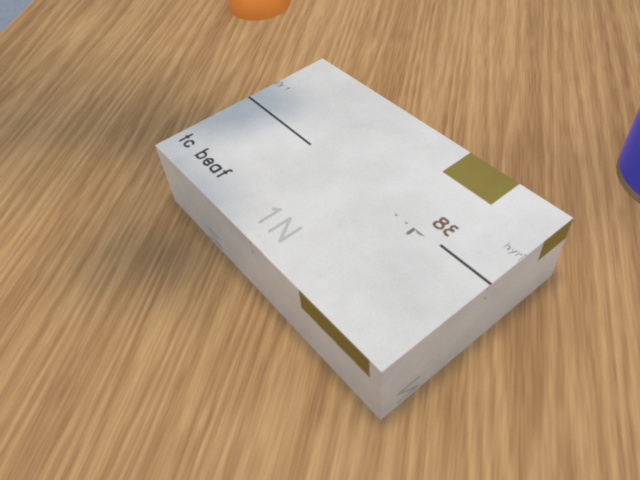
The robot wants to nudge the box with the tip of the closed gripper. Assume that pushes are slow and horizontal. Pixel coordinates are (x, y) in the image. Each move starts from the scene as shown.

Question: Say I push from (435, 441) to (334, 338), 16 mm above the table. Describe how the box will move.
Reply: It slides, and turns clockwise by about 15° (seen from above).

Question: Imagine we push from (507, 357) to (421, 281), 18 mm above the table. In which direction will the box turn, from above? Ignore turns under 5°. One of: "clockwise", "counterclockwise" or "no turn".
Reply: no turn

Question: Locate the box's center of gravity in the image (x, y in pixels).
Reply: (346, 208)

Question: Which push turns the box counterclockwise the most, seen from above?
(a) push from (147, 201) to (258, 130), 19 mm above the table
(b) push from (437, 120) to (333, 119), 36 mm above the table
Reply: (b)

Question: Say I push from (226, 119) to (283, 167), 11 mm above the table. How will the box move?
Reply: It slides along with almost no turn.
